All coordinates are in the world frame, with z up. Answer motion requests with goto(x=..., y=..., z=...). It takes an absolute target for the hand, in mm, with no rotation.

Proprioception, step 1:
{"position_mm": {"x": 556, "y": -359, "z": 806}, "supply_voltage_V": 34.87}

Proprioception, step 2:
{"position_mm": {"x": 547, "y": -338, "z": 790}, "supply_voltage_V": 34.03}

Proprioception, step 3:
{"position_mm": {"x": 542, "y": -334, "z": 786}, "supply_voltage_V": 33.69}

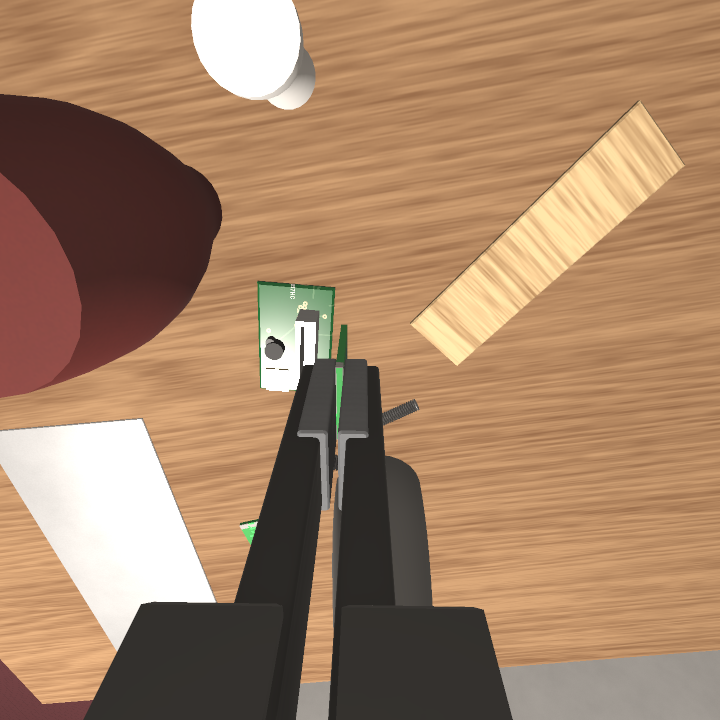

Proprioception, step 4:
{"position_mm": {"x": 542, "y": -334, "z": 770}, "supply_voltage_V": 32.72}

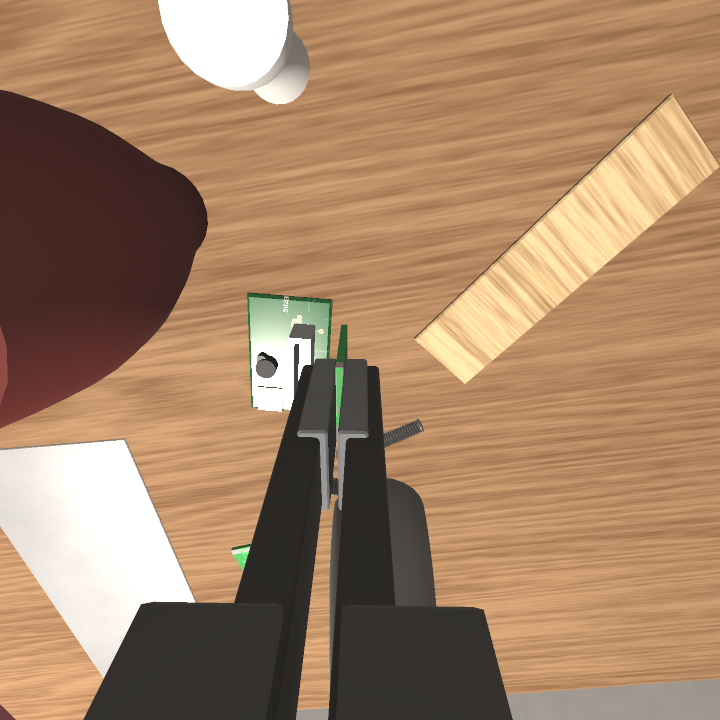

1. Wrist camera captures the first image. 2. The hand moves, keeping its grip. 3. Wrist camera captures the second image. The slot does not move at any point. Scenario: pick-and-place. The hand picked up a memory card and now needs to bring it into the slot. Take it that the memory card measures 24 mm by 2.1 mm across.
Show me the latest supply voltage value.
32.72 V
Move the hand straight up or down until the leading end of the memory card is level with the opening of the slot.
goto(x=542, y=-334, z=770)
